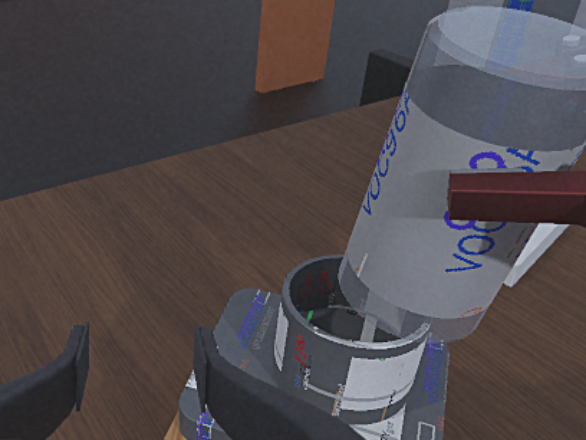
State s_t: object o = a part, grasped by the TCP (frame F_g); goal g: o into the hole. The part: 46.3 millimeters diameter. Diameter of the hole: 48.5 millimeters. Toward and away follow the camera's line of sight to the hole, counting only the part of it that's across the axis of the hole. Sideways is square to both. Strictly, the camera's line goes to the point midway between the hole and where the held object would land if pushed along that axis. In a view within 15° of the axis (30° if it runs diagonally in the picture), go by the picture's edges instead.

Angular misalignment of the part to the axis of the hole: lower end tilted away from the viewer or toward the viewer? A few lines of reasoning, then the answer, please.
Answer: Lower end at [406, 294]
50 mm back along its center line: [463, 171]
If it were straight, that would be at [442, 162]
The difference has a component of 4.2 px toward the viewer
At about 1.54 px/mm, that's 4.2 / 1.54 = 2.7 mm
Its top leans asin(2.7 / 50) = 3° that way, so its lower end points away from the viewer
Answer: Away
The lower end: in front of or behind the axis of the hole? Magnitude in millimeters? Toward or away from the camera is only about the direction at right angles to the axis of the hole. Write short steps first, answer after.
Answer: Lower end at [406, 294], hole at [356, 296]
Gap along the axis ≈ 12.7 mm
Pushed straight in, it lands at [398, 322]
Its miss has a component of 15.0 px toward the viewer
Scale that way ≈ 1.74 px/mm
Offset = 15.0 / 1.74 = 8.6 mm
Answer: In front, 8.6 mm
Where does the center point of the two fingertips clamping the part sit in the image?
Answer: [442, 139]
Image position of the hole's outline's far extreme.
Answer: [366, 260]
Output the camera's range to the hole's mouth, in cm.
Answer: 25.0 cm
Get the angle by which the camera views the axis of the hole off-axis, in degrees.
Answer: 52 degrees
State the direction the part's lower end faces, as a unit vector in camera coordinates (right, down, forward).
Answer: [-0.06, 0.76, 0.65]
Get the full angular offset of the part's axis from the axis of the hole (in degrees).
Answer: 8 degrees
